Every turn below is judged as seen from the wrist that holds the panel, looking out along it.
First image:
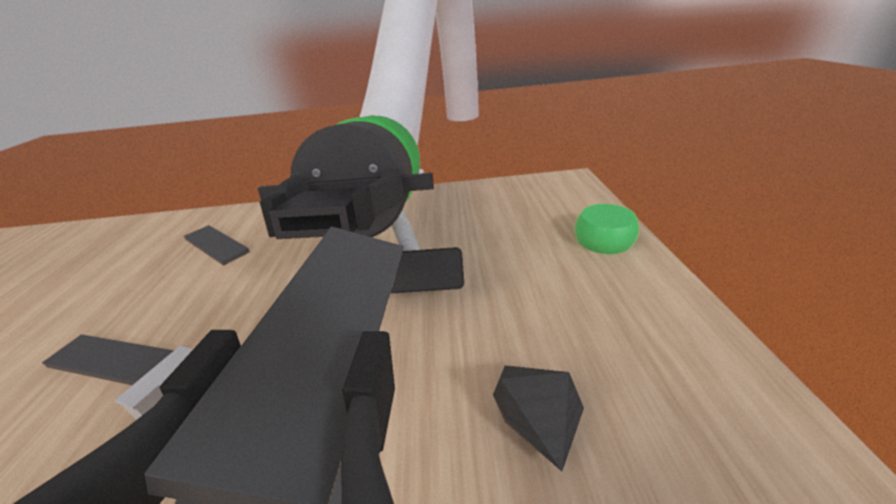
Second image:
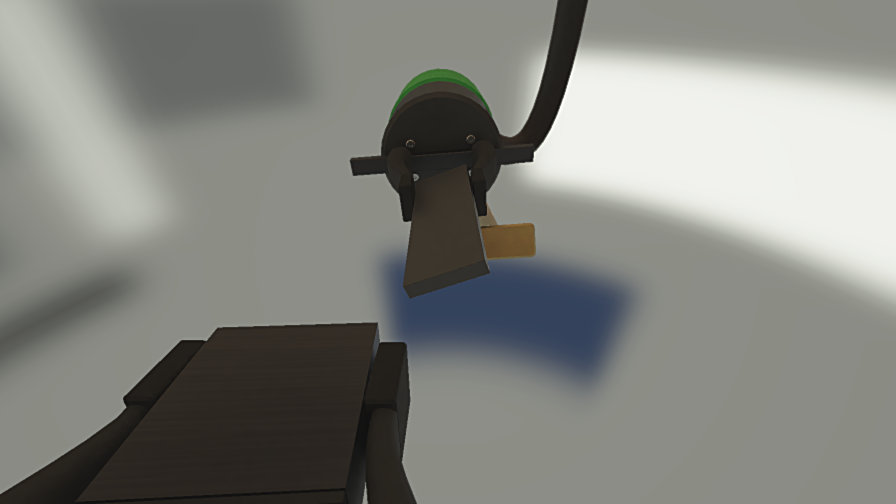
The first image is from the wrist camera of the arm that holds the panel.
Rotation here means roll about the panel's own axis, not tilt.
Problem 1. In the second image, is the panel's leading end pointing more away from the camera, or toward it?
Toward
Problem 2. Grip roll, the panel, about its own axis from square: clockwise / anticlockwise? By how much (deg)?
17° clockwise
